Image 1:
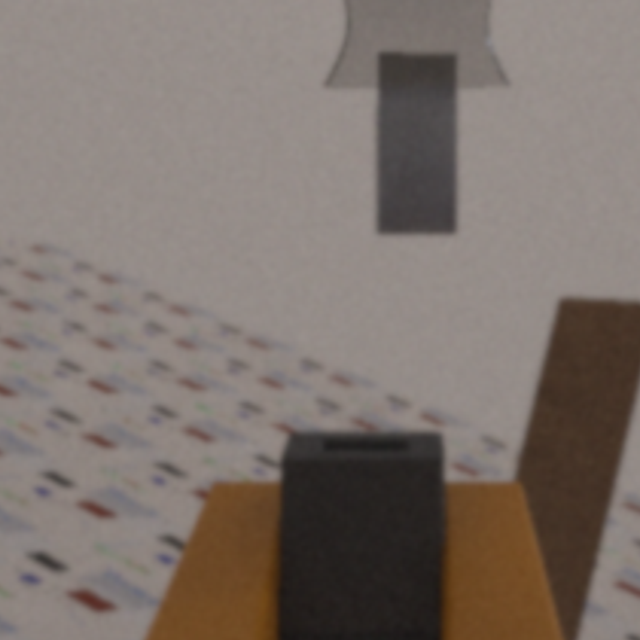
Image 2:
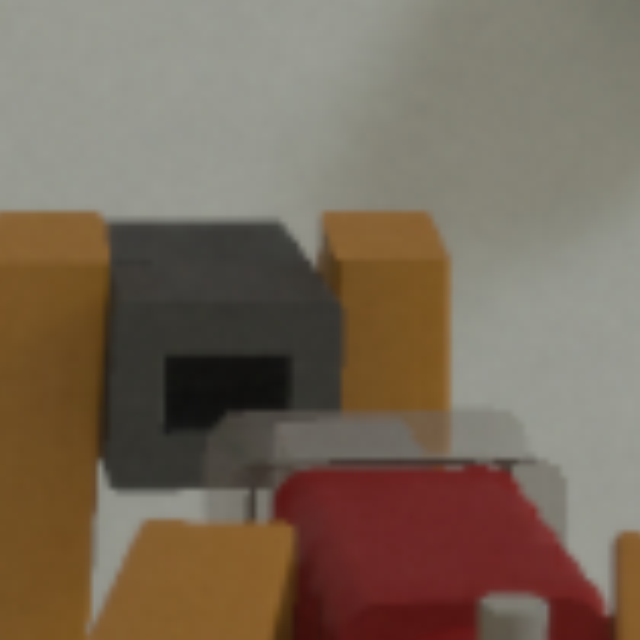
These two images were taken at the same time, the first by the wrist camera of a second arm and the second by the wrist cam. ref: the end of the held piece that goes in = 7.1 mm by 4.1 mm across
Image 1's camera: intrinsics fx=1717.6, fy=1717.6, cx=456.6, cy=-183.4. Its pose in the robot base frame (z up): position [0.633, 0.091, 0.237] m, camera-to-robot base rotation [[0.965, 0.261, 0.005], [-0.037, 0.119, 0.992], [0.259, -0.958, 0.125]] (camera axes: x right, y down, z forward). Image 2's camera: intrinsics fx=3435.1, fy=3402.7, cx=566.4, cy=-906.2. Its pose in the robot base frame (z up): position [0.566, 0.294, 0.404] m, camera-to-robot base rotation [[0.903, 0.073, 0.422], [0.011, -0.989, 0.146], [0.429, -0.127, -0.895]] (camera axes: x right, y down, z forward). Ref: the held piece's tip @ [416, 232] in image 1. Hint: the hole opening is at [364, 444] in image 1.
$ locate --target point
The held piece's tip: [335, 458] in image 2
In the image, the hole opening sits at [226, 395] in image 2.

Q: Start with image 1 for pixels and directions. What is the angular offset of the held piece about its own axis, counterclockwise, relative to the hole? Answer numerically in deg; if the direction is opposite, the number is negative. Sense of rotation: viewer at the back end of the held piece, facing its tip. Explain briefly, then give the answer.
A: Across its tip, its midline runs from [376, 232] to [456, 232]
Matched to the hole, that would run from [376, 232] to [456, 232]
So it's rolled about 0°
So: 0
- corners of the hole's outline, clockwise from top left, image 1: [323, 439], [407, 439], [407, 450], [320, 449]
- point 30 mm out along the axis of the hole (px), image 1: [369, 96]
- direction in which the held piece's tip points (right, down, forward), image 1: [0.00, 0.99, -0.14]
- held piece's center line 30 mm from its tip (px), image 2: [412, 599]
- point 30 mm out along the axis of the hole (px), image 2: [280, 511]
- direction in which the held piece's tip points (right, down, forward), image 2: [-0.18, 0.17, 0.97]
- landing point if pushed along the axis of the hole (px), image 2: [299, 392]
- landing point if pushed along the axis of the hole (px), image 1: [414, 444]
